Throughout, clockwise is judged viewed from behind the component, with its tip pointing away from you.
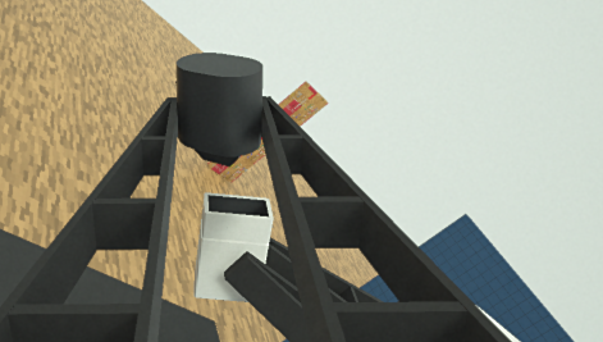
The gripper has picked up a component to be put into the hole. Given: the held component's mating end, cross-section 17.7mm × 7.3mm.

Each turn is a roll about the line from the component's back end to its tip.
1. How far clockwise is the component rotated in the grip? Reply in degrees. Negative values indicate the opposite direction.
29
